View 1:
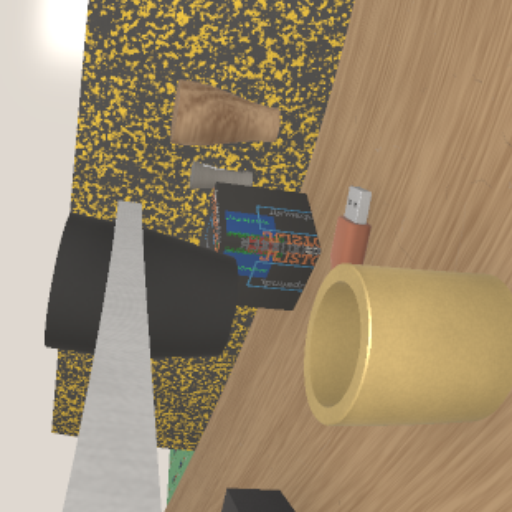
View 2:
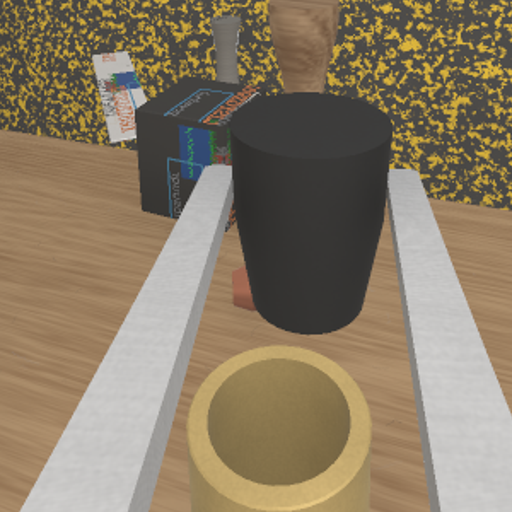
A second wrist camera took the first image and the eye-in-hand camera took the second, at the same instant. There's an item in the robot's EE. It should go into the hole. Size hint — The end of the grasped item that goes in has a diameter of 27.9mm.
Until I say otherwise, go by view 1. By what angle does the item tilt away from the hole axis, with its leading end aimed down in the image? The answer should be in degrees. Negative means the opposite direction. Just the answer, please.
1
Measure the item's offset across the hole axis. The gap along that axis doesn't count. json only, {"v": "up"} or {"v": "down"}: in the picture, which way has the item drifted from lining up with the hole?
{"v": "up"}
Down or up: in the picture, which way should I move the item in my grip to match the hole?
down
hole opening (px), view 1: (332, 344)
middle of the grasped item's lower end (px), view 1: (225, 306)
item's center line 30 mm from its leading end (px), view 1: (87, 285)
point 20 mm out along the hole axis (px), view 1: (248, 338)
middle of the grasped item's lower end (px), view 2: (307, 293)
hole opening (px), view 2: (278, 415)
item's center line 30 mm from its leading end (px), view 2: (309, 151)
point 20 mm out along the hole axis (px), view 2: (277, 330)
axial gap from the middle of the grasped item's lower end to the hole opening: 26 mm
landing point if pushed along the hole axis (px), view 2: (308, 404)
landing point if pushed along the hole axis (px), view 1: (337, 316)
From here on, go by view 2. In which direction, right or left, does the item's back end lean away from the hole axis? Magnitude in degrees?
right, 1°
